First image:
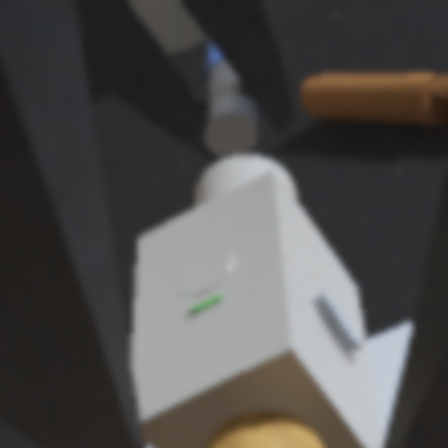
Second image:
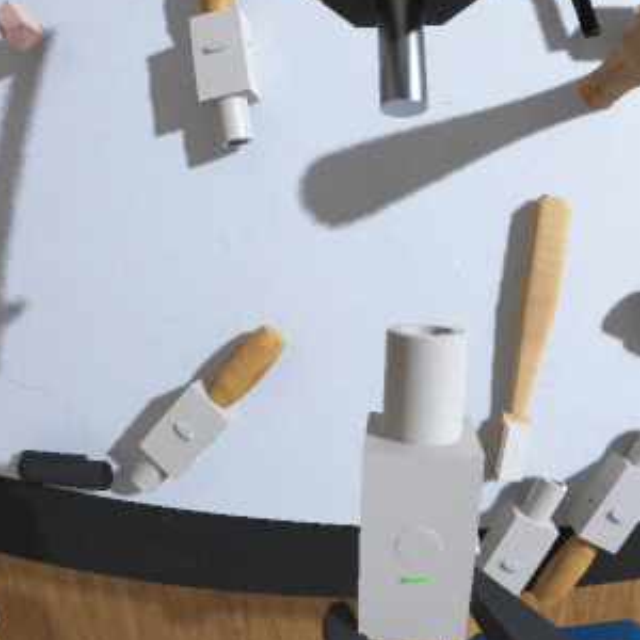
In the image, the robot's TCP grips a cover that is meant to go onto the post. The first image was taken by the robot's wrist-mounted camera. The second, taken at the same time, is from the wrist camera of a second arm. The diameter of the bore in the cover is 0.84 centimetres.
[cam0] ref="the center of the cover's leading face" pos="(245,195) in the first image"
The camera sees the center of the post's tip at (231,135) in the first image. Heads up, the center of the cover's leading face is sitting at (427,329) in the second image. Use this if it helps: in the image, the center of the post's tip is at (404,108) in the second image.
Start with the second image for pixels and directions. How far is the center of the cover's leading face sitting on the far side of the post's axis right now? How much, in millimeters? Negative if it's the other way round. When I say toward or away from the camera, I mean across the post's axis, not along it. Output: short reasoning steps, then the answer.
The second image: leading end at (427,329), post at (404,108)
The first image: leading end at (245,195), post at (231,135)
Let g be the gap along the axis, d the offset away from the second image's camera, and s the offset to the right in the second image
s ≈ 2.2 mm
In the second image it looks 33.8 mm out along the axis: 0.92 g + 0.38 d = 33.8
In the first image it looks 8.4 mm out along the axis: 0.27 g + 0.81 d - 0.52 s = 8.4
Solving: g = 37.0 mm, d = -0.5 mm
Answer: -0.5
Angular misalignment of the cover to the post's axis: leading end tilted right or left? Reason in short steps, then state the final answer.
Leading end at (427,329)
50 mm back along its center line: (411,600)
If it were straight, that would be at (437,625)
The difference has a component of 26.0 px left
At about 5.78 px/mm, that's 26.0 / 5.78 = 4.5 mm
Its back end leans asin(4.5 / 50) = 5° that way, so its leading end points right
Answer: right
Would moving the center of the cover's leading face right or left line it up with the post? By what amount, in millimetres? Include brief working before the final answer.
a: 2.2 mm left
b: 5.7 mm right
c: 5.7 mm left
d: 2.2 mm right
Leading end at (427,329), post at (404,108)
Gap along the axis ≈ 36.8 mm
Pushed straight on, it lands at (417,107)
Its miss has a component of 13.0 px right
Scale that way ≈ 5.99 px/mm
Offset = 13.0 / 5.99 = 2.2 mm
Answer: a
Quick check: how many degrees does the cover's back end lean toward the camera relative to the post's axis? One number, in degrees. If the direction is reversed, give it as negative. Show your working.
Leading end at (427,329)
50 mm back along its center line: (411,600)
If it were straight, that would be at (437,625)
The difference has a component of 21.2 px away from the camera
At about 2.46 px/mm, that's 21.2 / 2.46 = 8.6 mm
Its back end leans asin(8.6 / 50) = 10° that way, so its leading end points toward the camera
Answer: -10
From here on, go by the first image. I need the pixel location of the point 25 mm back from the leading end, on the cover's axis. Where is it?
(252,298)
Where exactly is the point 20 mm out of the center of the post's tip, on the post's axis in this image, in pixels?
(231,170)
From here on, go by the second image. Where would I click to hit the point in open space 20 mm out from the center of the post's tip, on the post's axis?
(408,224)
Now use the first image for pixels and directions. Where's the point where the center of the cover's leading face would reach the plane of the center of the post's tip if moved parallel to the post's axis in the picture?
(241,127)
